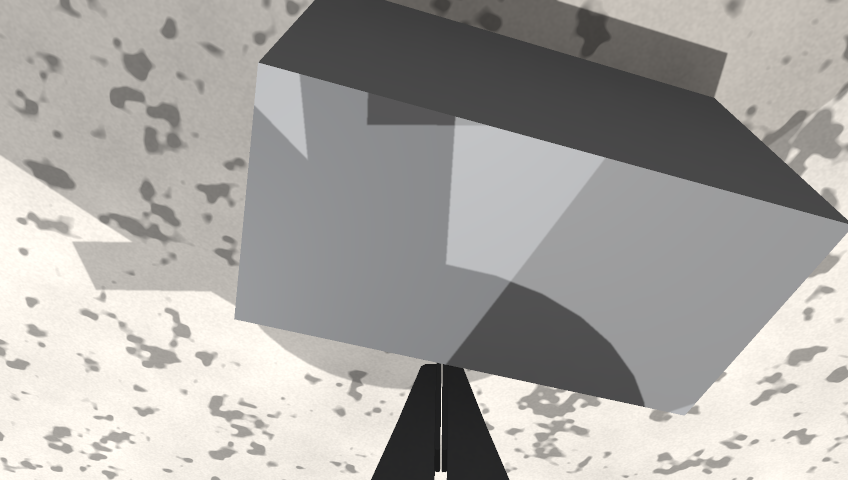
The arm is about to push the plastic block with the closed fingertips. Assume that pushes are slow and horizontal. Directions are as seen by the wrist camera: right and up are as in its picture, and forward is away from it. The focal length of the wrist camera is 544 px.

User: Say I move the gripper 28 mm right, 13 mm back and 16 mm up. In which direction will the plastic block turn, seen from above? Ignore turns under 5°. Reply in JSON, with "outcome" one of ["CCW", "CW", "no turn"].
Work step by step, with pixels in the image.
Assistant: The push goes from (441, 374) to (611, 295).
In the image, it goes mostly right.
The center of mass is at (503, 195). Projected to the push's height, it's at (506, 213).
The push's line passes below the center of mass.
Pushing right, below the center of mass, turns it counterclockwise.
Answer: {"outcome": "CCW"}

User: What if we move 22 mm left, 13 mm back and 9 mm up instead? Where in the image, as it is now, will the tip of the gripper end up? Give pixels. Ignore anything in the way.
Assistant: (312, 340)
